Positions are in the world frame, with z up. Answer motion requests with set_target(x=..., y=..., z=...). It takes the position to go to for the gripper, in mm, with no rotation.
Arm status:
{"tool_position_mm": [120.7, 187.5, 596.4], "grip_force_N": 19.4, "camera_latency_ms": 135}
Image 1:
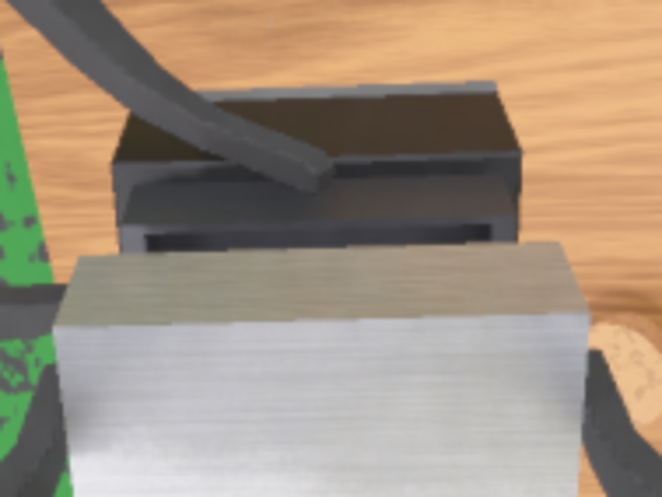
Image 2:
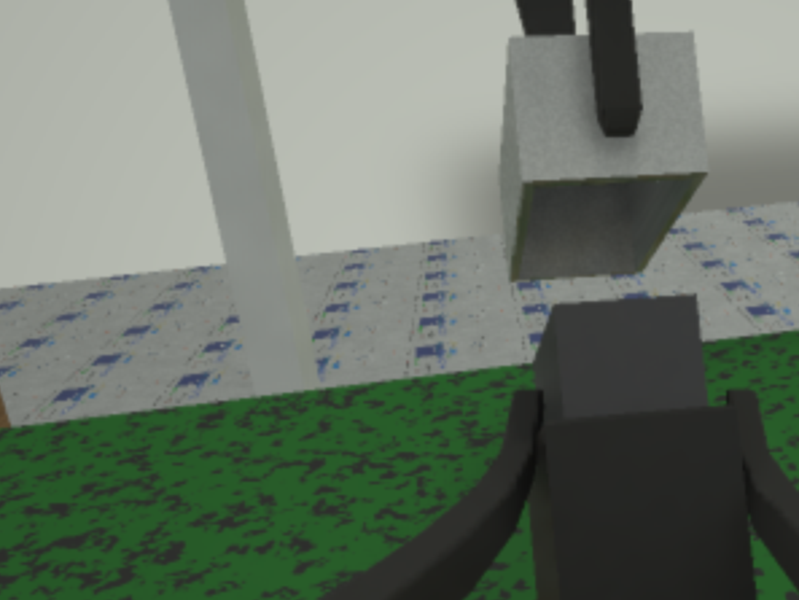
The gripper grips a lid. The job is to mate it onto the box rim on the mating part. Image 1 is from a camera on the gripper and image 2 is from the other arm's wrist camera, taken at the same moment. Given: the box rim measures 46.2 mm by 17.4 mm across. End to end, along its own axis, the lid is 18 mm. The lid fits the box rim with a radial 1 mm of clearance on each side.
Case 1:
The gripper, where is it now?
[120.7, 187.5, 596.4]
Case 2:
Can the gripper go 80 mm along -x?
set_target(x=40.7, y=187.5, z=596.4)
